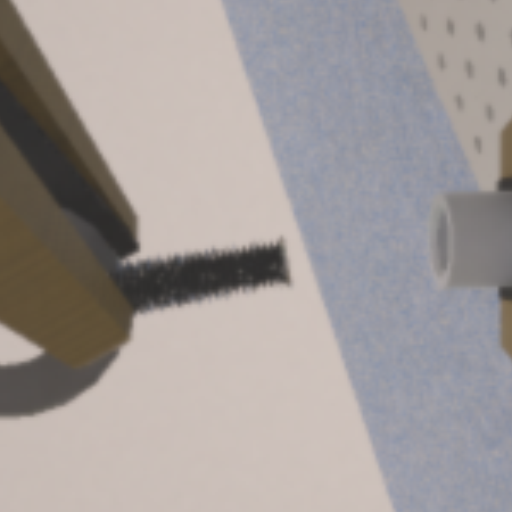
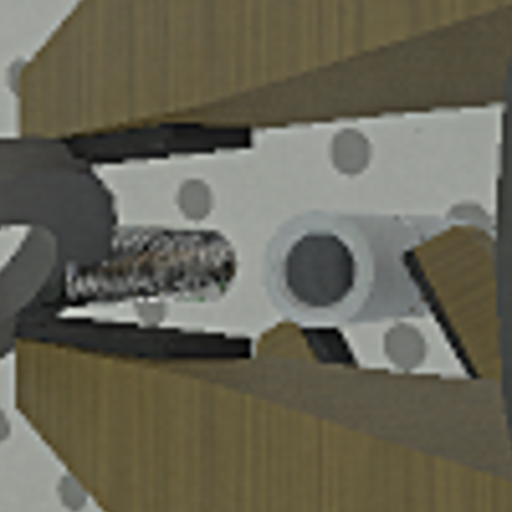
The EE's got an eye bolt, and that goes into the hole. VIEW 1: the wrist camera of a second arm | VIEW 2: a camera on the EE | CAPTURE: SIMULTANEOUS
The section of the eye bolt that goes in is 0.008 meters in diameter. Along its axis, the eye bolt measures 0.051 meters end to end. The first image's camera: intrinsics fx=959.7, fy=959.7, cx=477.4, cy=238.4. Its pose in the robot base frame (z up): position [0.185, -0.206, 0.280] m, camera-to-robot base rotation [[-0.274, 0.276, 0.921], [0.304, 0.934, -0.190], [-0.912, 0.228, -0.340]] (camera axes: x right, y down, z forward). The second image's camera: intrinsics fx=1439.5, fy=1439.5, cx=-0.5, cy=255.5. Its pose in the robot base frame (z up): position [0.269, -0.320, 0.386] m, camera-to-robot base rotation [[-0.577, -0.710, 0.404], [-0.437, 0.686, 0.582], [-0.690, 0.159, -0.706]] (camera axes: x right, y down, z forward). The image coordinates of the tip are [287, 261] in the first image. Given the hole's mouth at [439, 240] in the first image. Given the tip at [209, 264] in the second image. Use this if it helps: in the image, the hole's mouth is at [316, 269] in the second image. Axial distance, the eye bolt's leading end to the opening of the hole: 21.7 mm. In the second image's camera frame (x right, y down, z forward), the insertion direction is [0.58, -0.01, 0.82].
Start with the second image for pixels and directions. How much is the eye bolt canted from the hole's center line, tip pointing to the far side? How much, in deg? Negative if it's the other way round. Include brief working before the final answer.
If it were straight, the eye bolt would be seen about 27° from end-on
It's seen about 37° from end-on
Its rear end leans 37 - 27 = 10° to the far side, so its tip points to the near side
Final answer: -10
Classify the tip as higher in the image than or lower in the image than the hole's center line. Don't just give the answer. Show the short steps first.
Tip at [209, 264], hole at [316, 269]
Gap along the axis ≈ 21.7 mm
Pushed straight in, it lands at [291, 262]
Its miss has a component of 7.8 px toward the top of the picture
Scale that way ≈ 8.23 px/mm
Offset = 7.8 / 8.23 = 0.9 mm
Final answer: higher
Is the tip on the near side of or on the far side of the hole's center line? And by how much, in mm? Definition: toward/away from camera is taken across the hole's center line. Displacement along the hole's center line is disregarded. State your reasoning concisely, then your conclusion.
The second image: tip at [209, 264], hole at [316, 269]
The first image: tip at [287, 261], hole at [439, 240]
Let g be the gap along the axis, d the offset away from the second image's camera, and s the offset downward in the second image
s ≈ -1.0 mm
In the second image it looks 11.5 mm out along the axis: 0.39 g + 0.92 d + 0.01 s = 11.5
In the first image it looks 21.6 mm out along the axis: 0.97 g + 0.12 d - 0.22 s = 21.6
Solving: g = 21.6 mm, d = 3.3 mm
Final answer: 3.3 mm to the far side
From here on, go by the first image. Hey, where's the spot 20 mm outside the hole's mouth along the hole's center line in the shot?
[301, 243]
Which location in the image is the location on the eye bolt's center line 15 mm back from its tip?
[179, 280]
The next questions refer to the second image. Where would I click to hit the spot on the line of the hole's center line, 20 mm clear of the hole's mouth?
[243, 272]
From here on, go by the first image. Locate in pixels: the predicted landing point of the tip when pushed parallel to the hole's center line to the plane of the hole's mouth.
[435, 257]
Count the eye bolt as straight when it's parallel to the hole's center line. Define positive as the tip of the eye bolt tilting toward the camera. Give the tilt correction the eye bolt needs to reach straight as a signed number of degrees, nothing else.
-5
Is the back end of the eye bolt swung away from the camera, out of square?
Yes
